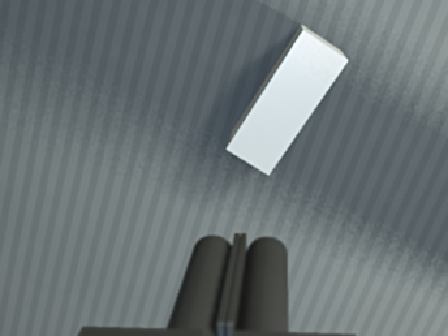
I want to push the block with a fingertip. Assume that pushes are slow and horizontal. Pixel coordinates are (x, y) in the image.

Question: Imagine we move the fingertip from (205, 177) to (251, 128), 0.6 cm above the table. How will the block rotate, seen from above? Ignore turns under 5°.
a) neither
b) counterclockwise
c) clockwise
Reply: a
